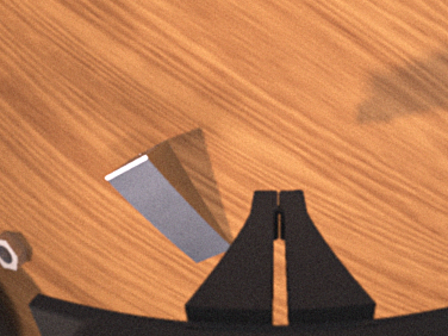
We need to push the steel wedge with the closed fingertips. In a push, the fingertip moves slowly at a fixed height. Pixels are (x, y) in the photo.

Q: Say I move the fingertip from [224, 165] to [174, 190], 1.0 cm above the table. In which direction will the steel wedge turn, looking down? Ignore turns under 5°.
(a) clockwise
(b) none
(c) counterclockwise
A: b
